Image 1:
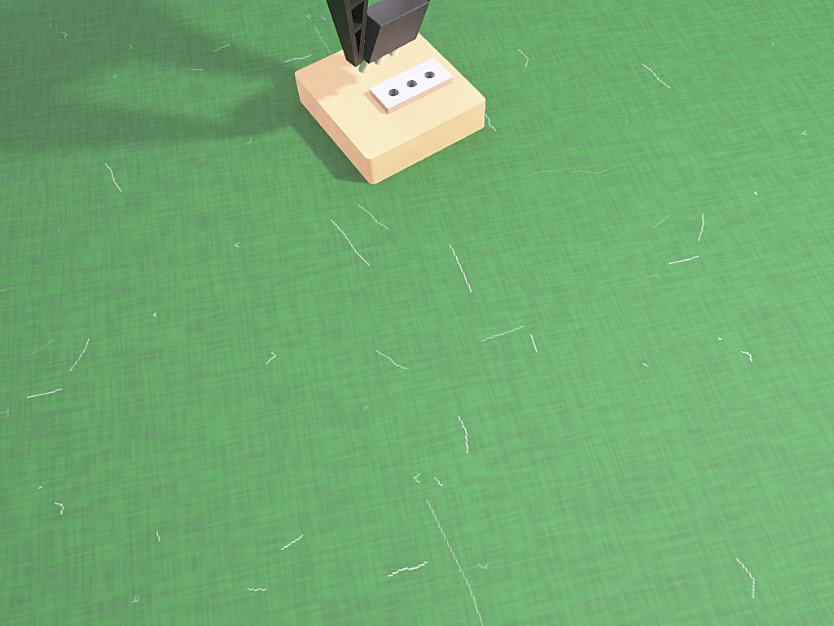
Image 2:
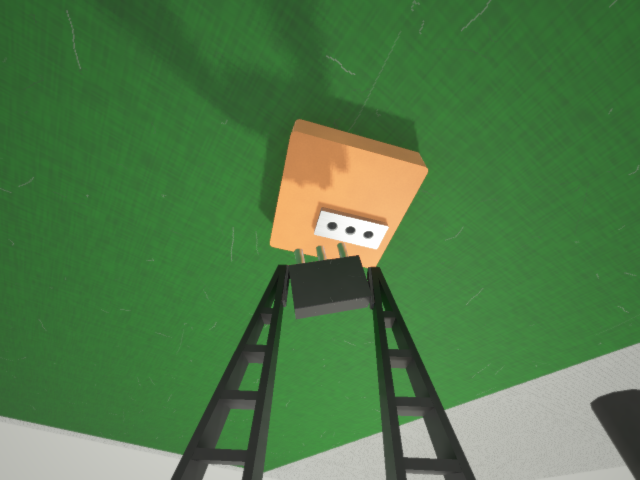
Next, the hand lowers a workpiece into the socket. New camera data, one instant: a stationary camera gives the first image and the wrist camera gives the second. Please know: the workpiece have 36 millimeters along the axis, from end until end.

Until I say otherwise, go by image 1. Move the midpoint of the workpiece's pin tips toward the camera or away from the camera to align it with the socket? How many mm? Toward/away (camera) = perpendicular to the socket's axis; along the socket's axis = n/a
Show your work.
Image 1: leading end at [378, 61], socket at [411, 82]
Image 2: leading end at [319, 247], socket at [350, 230]
Let g be the gap along the axis, d the offset away from image 1's camera, and s the offset to the right in image 1
s ≈ -17.1 mm
In image 1 it looks 11.4 mm out along the axis: 0.74 g + 0.67 d + 0.02 s = 11.4
In image 2 it looks 8.4 mm out along the axis: 0.62 g - 0.5 d + 0.61 s = 8.4
Solving: g = 23.5 mm, d = -8.5 mm
So: away, 8.5 mm
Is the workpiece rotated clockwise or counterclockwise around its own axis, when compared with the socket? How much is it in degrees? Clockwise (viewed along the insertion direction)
counterclockwise, 15°
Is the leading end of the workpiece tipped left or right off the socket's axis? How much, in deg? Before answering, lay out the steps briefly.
Leading end at [378, 61]
30 mm back along its center line: [393, 15]
If it were straight, that would be at [373, 13]
The difference has a component of 19.5 px right
At about 2.02 px/mm, that's 19.5 / 2.02 = 9.7 mm
Its tail end leans asin(9.7 / 30) = 19° that way, so its leading end points left
So: left, 19°
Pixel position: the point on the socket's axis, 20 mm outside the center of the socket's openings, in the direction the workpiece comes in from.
[409, 53]
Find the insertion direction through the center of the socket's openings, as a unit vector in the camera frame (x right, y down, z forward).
[0.03, 0.53, 0.85]
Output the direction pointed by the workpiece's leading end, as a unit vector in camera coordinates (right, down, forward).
[-0.29, 0.52, 0.81]
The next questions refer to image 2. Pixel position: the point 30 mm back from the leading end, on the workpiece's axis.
[330, 296]
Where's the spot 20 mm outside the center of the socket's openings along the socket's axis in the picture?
[351, 252]
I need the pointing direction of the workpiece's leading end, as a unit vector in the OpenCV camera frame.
[-0.18, -0.79, 0.58]
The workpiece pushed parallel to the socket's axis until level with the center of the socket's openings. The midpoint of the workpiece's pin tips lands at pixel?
[321, 222]
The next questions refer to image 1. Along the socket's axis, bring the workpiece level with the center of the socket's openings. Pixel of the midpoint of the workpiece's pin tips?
[381, 95]
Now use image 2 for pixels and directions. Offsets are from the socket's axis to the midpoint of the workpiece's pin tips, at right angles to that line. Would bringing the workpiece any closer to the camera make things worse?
Yes
